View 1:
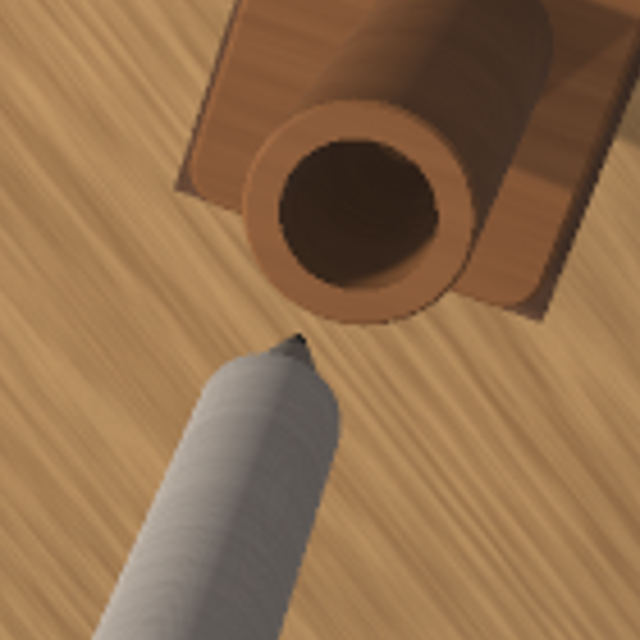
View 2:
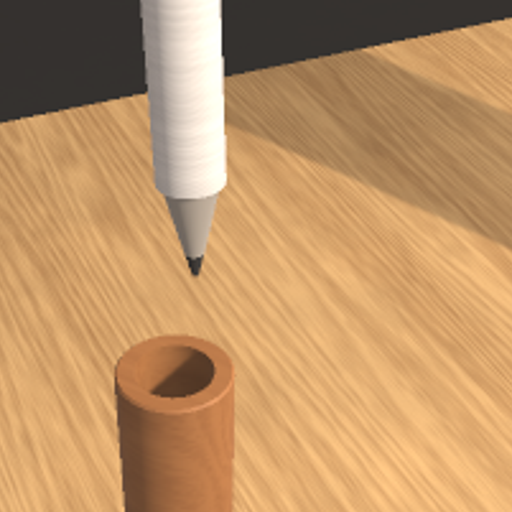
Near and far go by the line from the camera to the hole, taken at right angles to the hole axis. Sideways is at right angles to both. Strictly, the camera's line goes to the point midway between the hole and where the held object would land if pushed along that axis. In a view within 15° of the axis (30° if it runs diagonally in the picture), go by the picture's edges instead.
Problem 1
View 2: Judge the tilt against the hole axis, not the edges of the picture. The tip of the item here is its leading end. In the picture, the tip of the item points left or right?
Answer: right
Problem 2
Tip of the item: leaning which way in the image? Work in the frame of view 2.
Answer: Right
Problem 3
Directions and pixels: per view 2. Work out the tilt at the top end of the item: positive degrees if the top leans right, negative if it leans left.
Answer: -2°
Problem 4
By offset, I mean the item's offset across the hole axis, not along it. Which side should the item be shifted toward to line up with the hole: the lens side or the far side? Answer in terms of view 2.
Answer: the lens side
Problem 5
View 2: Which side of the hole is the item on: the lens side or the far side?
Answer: the far side
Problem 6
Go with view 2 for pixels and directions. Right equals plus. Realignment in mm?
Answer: -3.6 mm
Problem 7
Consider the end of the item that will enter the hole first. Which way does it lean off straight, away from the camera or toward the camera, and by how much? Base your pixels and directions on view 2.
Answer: Toward the camera, 3°
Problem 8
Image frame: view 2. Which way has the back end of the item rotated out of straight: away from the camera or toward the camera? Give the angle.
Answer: Away from the camera, 3°
